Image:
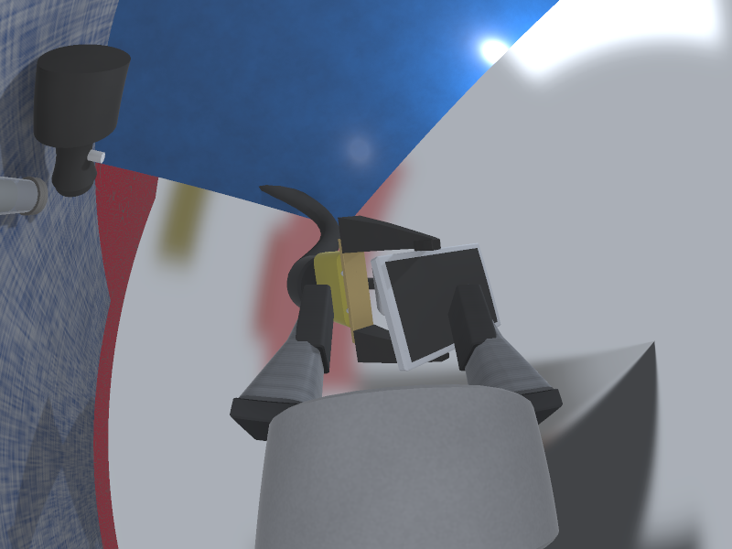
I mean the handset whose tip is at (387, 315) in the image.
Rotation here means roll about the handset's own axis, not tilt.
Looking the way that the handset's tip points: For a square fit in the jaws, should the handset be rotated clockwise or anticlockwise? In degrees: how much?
16 deg anticlockwise
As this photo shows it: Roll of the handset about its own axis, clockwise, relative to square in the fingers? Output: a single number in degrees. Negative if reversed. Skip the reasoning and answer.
-16
